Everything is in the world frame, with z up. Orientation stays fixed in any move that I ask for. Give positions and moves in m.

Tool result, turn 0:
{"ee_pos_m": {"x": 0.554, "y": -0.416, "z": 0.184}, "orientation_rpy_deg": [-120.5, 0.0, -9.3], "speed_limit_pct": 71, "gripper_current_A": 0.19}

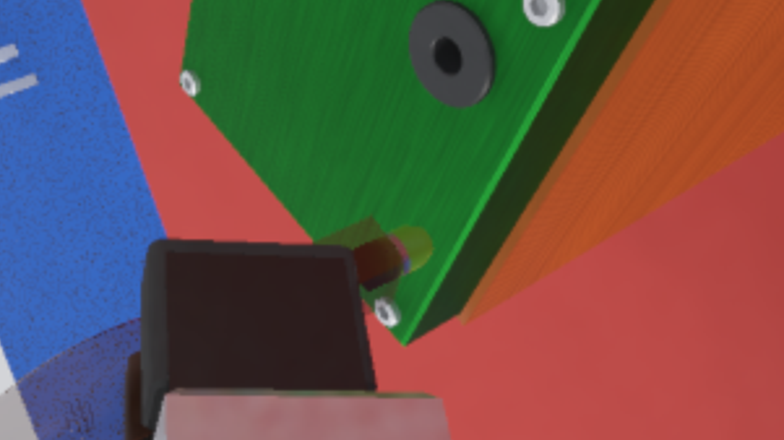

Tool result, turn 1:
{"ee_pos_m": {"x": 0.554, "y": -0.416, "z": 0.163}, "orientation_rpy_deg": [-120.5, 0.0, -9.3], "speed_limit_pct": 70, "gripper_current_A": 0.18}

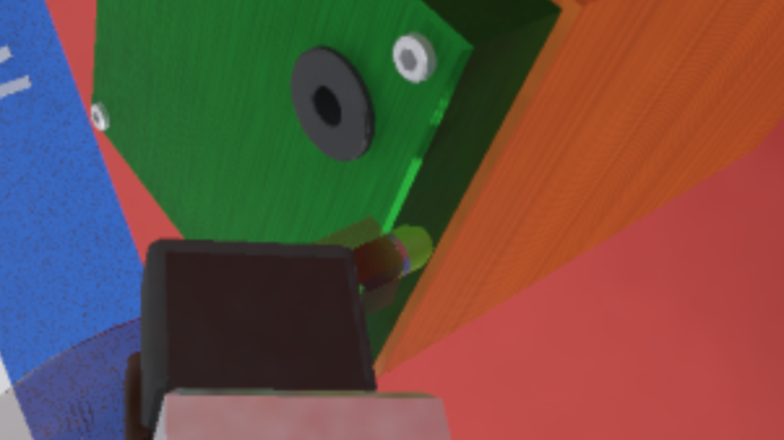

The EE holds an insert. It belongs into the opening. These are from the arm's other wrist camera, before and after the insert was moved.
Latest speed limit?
70%
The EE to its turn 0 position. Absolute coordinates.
{"x": 0.554, "y": -0.416, "z": 0.184}
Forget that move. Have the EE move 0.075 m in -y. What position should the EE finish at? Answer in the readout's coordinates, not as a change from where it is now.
{"x": 0.554, "y": -0.491, "z": 0.163}
